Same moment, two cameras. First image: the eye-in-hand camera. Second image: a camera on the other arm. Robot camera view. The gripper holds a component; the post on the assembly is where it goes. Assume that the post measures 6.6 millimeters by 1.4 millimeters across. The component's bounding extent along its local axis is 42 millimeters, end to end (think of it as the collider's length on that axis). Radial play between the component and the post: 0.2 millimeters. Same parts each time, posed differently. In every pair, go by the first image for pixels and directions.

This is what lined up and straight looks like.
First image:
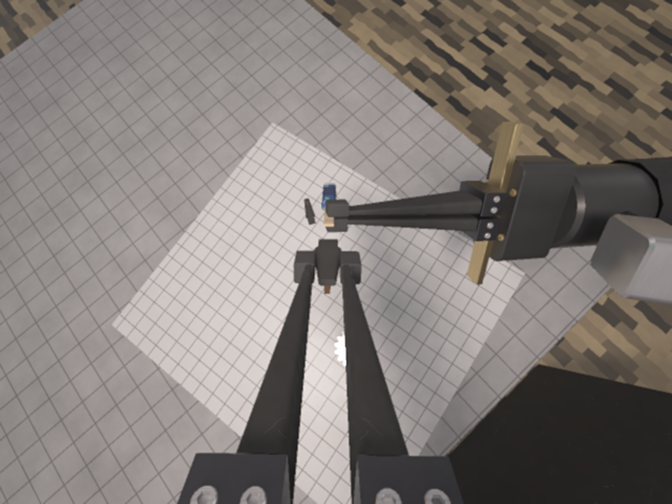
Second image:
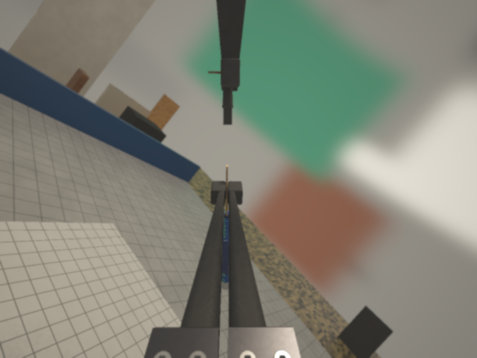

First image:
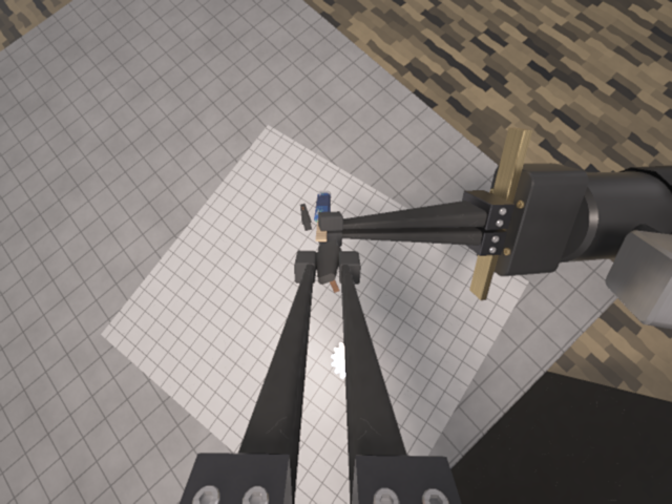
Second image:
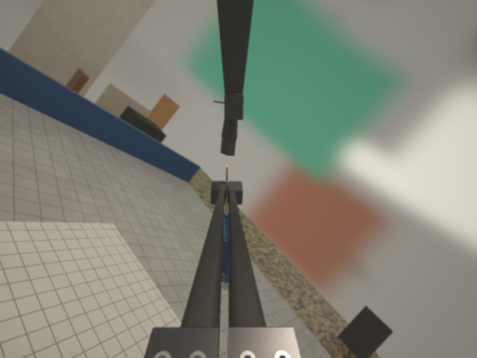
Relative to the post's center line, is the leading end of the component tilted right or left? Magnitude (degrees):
right, 1 degree
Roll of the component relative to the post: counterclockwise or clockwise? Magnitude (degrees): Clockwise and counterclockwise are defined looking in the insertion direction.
counterclockwise, 24 degrees
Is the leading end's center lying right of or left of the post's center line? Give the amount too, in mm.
right, 5 mm
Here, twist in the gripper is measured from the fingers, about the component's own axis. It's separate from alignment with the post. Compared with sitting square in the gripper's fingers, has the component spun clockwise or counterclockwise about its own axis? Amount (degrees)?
counterclockwise, 23 degrees
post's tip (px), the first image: [320, 240]
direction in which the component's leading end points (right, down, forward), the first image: [0.02, -0.33, 0.94]

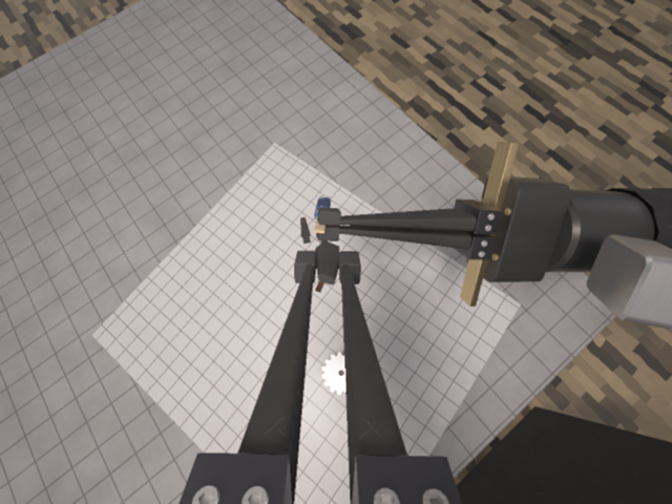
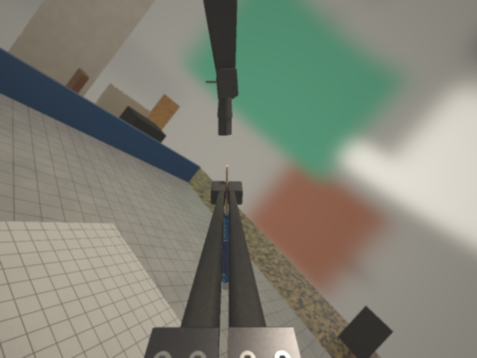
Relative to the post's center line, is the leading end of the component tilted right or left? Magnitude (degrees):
0 degrees
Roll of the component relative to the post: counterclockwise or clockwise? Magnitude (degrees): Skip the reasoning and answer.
clockwise, 19 degrees
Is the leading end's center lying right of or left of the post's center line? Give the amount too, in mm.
right, 7 mm
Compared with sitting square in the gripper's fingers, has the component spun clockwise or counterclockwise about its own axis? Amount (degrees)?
clockwise, 22 degrees
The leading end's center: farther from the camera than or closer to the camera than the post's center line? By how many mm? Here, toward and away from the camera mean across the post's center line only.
farther, 1 mm
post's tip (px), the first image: [319, 231]
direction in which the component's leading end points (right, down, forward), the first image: [0.02, -0.34, 0.94]

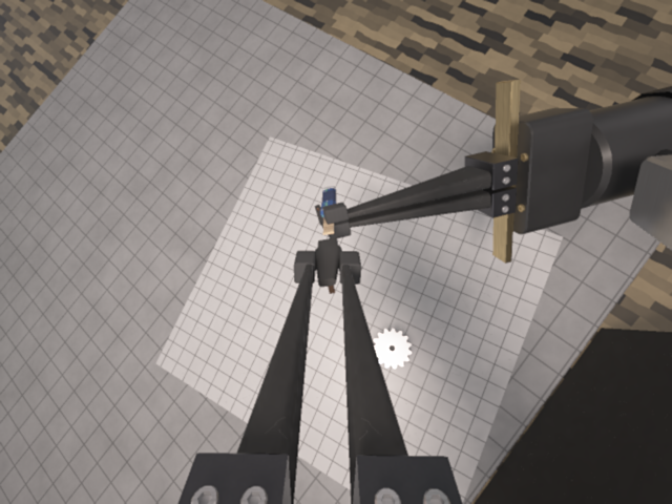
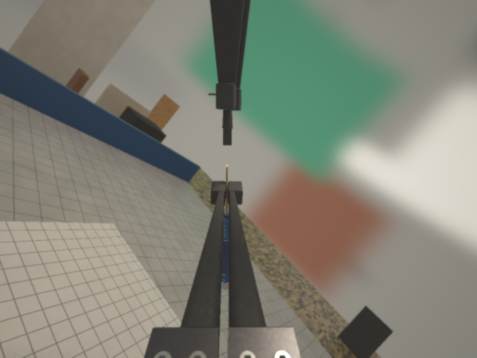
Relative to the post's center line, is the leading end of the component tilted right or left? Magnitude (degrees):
0 degrees
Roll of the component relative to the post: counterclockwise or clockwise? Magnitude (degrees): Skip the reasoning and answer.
0 degrees
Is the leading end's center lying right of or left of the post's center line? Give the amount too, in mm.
0 mm
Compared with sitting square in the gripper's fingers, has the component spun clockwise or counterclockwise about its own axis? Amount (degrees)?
counterclockwise, 12 degrees
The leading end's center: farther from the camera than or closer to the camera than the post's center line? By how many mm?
0 mm
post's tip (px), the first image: [328, 233]
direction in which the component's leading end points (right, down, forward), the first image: [0.01, -0.43, 0.91]
